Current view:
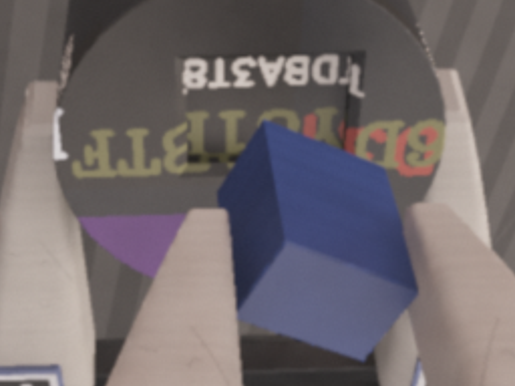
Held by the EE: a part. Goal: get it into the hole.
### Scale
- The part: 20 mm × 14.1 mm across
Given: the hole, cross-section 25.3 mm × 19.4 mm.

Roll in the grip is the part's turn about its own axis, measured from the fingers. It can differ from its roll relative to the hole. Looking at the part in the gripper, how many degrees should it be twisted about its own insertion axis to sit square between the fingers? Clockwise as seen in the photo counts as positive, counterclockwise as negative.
-27°
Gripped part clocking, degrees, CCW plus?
-27°
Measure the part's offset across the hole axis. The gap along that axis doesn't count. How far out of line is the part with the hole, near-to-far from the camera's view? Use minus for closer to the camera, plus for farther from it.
+1 mm
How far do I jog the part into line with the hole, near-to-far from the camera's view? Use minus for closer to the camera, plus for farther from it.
-1 mm
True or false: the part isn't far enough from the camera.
False
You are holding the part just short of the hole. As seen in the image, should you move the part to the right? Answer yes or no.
No
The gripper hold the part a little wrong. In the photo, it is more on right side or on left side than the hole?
Right side
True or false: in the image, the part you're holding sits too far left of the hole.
False
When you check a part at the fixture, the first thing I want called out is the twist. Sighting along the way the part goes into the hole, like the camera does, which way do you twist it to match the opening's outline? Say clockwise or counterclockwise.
counterclockwise
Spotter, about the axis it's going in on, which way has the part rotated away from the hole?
Clockwise
